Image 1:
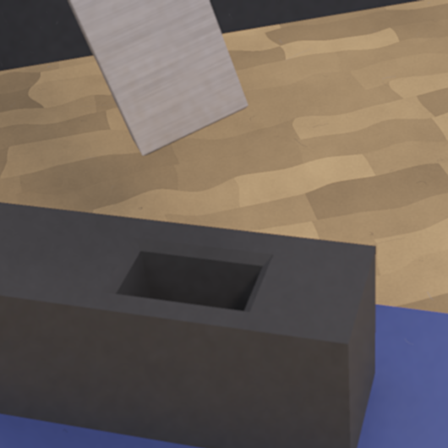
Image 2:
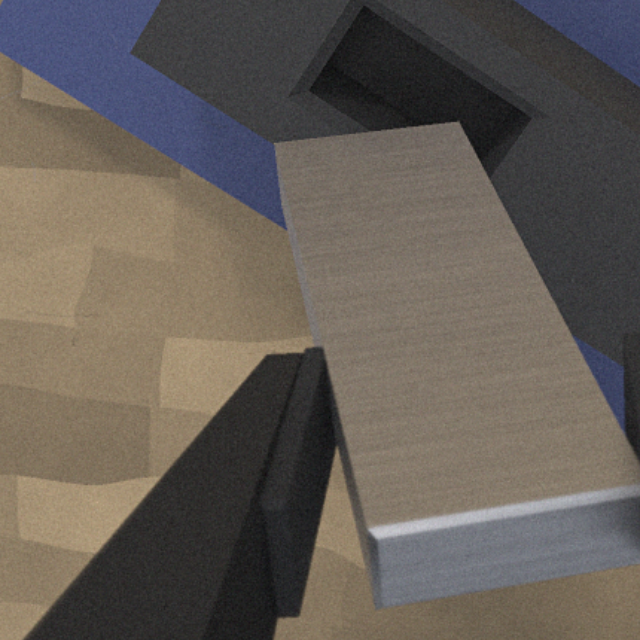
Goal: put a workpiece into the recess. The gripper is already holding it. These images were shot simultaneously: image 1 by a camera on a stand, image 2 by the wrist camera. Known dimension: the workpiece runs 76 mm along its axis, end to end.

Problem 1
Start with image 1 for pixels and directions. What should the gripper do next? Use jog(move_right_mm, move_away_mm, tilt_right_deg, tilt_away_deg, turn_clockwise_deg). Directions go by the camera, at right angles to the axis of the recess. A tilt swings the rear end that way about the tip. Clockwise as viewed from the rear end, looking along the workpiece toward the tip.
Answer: jog(-4.8, 2.2, 13, -5, 37)
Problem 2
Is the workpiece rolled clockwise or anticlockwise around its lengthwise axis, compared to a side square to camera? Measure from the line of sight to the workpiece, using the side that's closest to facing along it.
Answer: Anticlockwise
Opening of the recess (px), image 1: [189, 272]
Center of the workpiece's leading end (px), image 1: [191, 125]
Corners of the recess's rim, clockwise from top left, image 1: [139, 244], [262, 259], [243, 304], [114, 287]
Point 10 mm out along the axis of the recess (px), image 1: [183, 236]
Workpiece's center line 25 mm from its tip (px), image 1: [140, 4]
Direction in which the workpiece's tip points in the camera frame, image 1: [0.29, 0.77, 0.56]
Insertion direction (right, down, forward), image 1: [0.05, 0.78, 0.62]
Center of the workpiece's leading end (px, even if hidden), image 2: [369, 160]
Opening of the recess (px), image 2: [420, 108]
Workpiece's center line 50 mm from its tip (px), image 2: [448, 375]
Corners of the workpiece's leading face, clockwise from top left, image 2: [279, 145], [452, 125], [455, 175], [285, 196]
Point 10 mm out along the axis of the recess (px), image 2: [417, 126]
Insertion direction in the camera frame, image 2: [-0.01, -0.39, 0.92]
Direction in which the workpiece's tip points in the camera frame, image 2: [-0.22, -0.49, 0.84]
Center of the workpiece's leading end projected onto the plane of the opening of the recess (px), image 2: [389, 87]
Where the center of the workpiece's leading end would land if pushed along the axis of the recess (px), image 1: [212, 276]
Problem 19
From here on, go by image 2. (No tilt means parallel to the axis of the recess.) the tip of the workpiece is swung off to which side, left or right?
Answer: left
